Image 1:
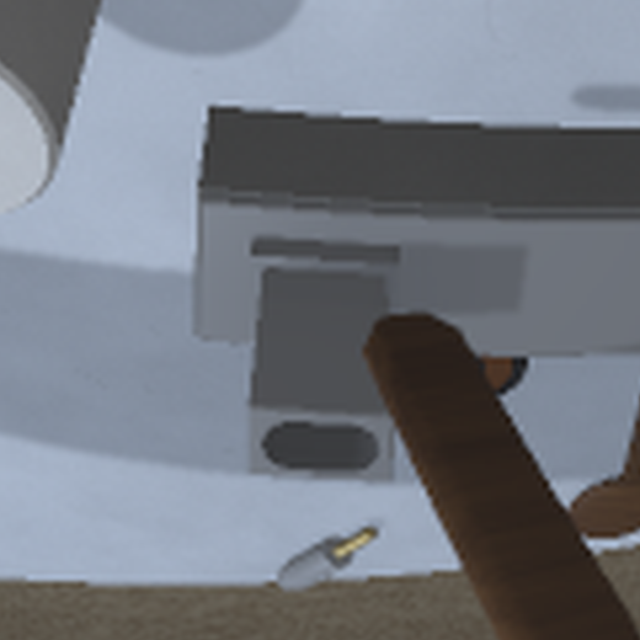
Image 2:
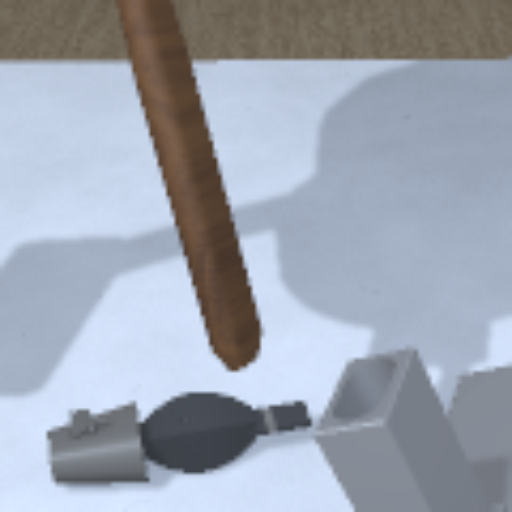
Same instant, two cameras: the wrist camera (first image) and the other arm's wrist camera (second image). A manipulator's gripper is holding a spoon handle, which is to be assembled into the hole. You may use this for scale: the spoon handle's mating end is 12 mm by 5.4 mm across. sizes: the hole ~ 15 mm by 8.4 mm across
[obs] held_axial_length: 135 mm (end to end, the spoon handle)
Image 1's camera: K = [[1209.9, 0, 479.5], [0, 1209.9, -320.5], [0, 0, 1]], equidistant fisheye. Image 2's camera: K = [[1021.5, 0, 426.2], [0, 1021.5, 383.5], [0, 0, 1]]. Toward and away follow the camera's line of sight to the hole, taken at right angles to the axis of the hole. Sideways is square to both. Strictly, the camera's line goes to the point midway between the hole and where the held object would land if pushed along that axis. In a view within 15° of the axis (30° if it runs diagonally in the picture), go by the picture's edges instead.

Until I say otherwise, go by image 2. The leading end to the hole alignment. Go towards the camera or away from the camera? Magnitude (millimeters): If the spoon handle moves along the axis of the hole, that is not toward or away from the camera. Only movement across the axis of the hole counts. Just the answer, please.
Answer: 20.0 mm towards
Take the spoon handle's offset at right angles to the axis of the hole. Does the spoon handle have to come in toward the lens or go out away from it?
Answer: in
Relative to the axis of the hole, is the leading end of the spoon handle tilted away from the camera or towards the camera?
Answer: Towards
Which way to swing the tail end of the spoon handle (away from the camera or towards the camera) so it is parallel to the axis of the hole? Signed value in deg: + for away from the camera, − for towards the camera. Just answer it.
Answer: -9.4
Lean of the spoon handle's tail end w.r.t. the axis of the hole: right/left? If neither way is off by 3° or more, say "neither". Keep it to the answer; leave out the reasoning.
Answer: Right
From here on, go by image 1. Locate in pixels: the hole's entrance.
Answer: [321, 447]
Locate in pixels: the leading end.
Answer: [402, 323]
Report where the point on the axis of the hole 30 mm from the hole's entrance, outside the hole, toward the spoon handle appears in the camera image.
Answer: [320, 610]
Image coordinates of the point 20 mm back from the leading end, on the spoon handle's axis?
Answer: [461, 437]
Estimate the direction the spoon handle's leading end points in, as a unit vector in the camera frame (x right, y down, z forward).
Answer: [-0.35, -0.18, 0.92]
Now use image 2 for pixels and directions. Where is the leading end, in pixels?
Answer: [243, 362]
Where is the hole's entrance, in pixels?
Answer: [364, 388]
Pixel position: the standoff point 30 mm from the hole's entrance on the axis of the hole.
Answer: [277, 216]
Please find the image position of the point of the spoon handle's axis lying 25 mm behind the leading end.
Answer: [202, 213]
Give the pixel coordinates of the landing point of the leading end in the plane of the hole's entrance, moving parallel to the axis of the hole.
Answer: [254, 381]
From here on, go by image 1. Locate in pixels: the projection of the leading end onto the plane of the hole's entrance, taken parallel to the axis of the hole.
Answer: [401, 306]
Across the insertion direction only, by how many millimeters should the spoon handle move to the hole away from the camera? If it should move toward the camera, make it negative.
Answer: +22.5 mm
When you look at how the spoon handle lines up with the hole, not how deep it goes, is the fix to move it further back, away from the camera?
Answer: Yes
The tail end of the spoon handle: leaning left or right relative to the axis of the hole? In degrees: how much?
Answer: 14.5° right
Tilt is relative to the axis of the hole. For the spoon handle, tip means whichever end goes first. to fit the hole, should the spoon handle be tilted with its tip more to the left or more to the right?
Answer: right
